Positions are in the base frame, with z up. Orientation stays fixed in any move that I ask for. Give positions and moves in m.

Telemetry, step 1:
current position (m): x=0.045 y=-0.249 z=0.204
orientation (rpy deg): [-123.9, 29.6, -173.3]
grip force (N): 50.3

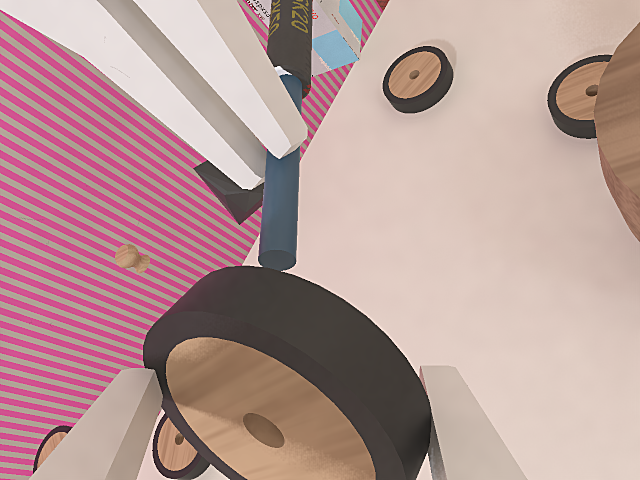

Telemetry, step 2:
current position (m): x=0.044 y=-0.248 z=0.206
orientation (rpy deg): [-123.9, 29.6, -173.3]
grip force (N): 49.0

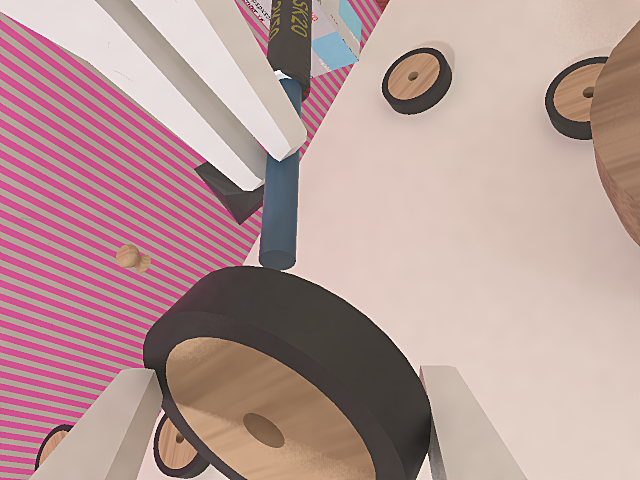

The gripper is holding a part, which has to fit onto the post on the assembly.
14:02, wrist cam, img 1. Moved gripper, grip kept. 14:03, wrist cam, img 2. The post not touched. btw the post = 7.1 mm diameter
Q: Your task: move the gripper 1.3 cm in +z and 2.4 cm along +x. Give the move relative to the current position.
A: x=0.024 y=0.000 z=0.013
